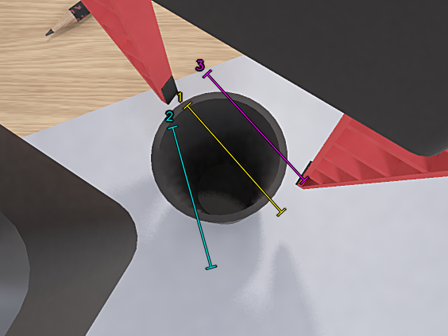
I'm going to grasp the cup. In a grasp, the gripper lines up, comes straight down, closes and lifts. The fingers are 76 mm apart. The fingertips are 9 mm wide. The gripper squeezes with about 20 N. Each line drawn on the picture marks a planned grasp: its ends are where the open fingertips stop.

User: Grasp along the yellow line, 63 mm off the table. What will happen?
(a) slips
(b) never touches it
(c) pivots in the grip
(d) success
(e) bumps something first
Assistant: d
